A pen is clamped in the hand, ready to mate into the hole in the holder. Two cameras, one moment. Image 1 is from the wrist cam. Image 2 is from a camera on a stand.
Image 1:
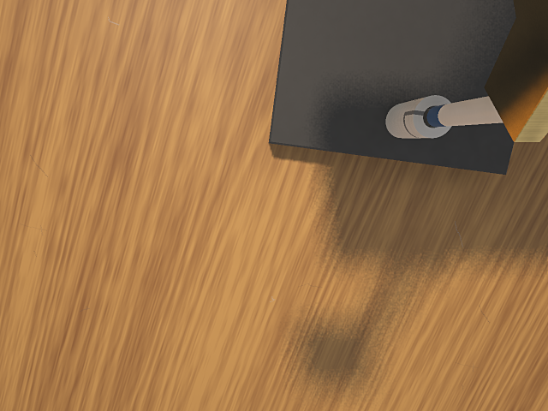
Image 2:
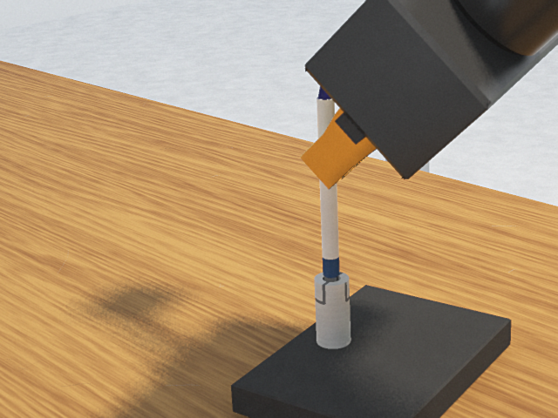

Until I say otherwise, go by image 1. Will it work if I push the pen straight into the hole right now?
Yes. It's lined up and straight, so push it straight in.
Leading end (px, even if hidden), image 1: (436, 116)
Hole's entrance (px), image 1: (433, 116)
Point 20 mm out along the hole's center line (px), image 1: (460, 113)
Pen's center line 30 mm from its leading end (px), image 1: (479, 111)
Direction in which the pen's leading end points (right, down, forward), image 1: [-0.02, -0.19, 0.98]
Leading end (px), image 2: (331, 275)
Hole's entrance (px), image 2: (331, 278)
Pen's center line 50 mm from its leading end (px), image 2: (328, 178)
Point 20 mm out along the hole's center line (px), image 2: (330, 240)
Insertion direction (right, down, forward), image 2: [0.05, 0.93, 0.36]
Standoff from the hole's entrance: 0.15 cm
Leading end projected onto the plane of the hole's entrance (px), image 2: (331, 278)
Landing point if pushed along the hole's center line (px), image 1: (434, 116)
